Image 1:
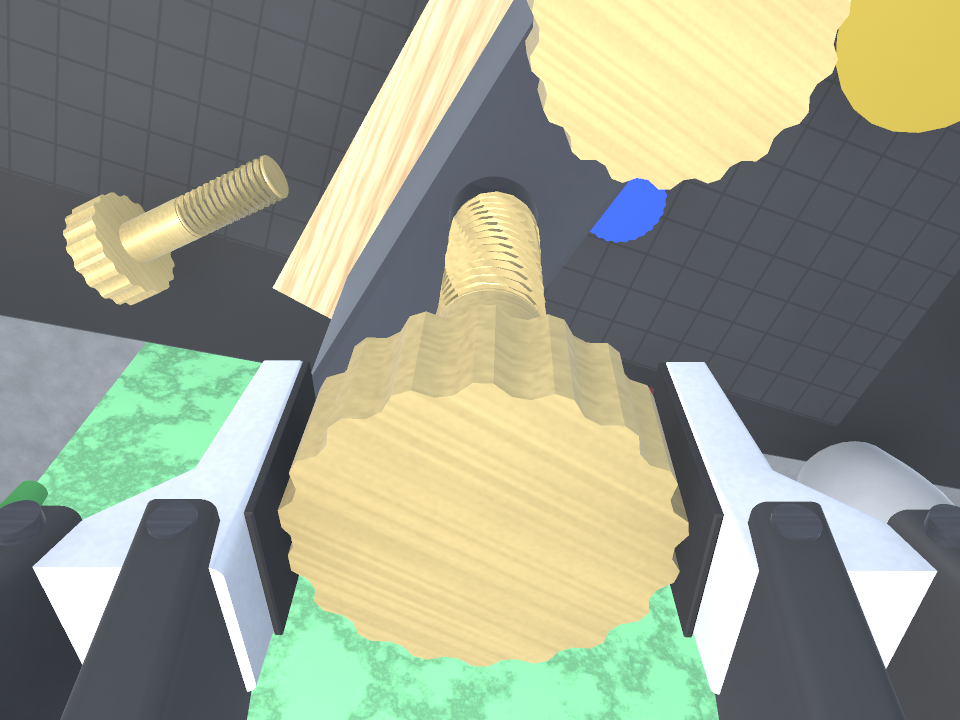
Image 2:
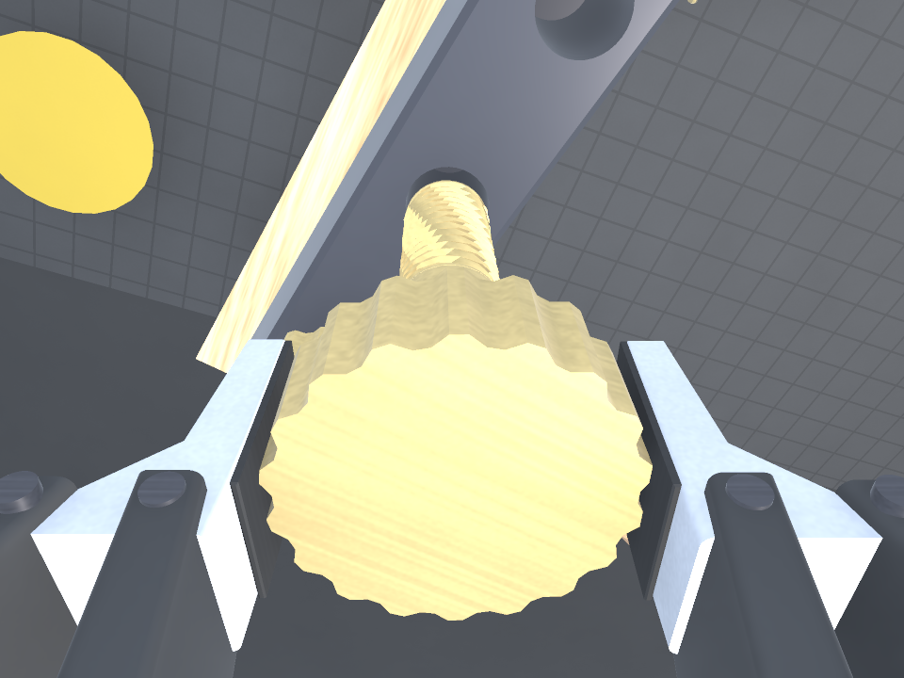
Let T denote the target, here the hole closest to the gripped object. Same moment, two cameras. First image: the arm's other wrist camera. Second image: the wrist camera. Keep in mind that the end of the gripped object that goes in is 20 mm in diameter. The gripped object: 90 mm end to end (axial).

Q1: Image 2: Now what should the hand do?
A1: It's lined up and straight, so slide it straight in.
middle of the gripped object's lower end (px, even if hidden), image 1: (494, 232)
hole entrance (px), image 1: (493, 220)
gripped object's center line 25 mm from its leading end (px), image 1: (492, 286)
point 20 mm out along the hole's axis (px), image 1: (494, 255)
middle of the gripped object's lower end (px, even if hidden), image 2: (446, 218)
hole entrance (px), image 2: (447, 207)
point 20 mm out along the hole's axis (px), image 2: (446, 243)
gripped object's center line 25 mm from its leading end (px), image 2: (448, 265)
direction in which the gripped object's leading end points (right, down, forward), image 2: [-0.02, -0.54, 0.84]
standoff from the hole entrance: 7.1 mm
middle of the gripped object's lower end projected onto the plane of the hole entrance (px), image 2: (446, 206)
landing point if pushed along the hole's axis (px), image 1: (494, 220)
